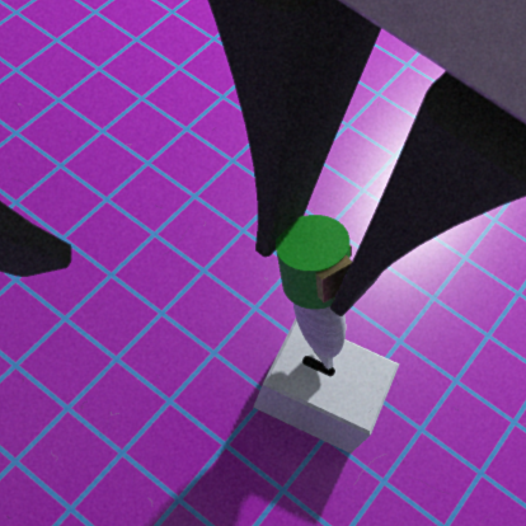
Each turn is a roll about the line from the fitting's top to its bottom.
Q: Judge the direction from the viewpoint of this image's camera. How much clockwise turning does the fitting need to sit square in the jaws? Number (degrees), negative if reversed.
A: -20.2

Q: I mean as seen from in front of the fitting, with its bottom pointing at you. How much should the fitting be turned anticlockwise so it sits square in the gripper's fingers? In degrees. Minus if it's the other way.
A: -20.2
